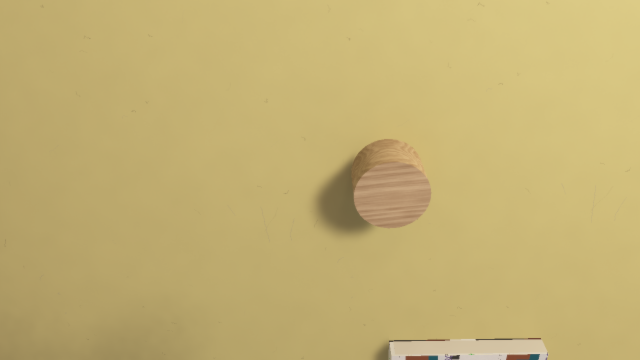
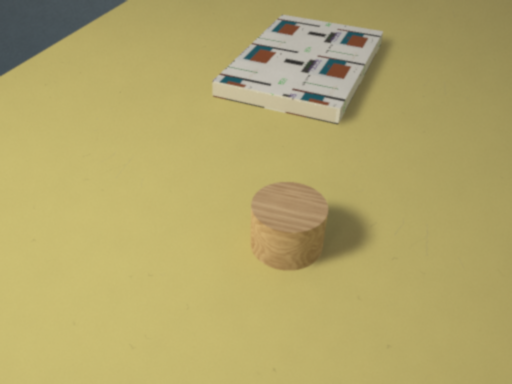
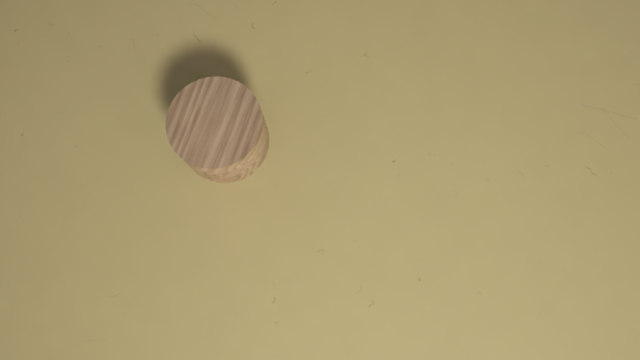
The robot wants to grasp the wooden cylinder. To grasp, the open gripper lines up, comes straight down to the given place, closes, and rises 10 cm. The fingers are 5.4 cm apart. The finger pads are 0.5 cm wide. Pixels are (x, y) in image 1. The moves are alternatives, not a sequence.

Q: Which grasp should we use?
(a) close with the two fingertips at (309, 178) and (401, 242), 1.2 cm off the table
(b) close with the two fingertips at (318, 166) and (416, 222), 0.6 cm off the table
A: (b)

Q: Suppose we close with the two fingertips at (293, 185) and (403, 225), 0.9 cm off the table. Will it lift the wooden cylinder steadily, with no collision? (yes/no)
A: no

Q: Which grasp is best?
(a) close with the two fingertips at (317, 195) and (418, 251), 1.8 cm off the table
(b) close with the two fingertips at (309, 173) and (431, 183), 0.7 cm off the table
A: (b)

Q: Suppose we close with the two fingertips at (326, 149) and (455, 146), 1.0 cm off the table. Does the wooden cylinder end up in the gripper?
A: No.

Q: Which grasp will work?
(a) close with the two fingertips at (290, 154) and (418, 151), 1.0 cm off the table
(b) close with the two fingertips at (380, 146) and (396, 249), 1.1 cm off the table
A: (b)

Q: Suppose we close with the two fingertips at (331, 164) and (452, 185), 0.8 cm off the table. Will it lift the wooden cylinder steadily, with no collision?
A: Yes

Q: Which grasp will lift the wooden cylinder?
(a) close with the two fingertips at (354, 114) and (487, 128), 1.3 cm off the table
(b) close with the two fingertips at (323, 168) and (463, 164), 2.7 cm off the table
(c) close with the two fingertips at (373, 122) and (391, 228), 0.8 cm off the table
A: (c)

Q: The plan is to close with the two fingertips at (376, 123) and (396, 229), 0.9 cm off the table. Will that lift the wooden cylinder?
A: Yes.
